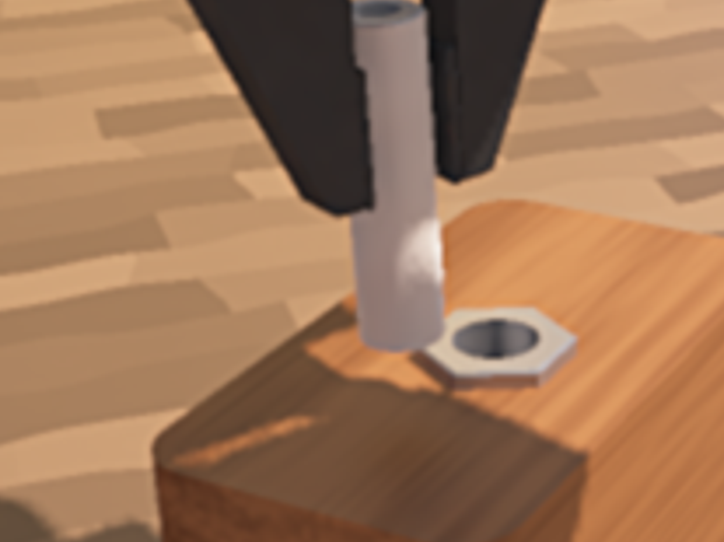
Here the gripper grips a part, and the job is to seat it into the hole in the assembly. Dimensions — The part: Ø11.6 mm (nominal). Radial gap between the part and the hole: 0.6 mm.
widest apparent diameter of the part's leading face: 86 px
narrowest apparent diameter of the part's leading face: 39 px
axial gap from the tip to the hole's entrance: 7.2 mm
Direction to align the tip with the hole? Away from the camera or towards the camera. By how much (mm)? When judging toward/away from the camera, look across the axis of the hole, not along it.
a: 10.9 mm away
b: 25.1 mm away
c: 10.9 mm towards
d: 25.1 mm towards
a
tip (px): [402, 332]
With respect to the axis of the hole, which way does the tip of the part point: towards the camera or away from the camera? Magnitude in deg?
0 degrees
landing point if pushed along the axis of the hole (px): [404, 379]
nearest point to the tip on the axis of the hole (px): [494, 292]
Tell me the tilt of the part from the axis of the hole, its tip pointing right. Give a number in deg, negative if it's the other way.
1
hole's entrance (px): [495, 338]
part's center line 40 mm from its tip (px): [380, 49]
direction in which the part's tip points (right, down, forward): [0.03, 0.91, 0.42]
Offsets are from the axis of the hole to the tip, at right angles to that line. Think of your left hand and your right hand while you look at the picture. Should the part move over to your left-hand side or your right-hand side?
It should move over to the right-hand side.
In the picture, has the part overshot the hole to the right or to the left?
It has overshot to the left.
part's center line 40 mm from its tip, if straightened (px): [387, 48]
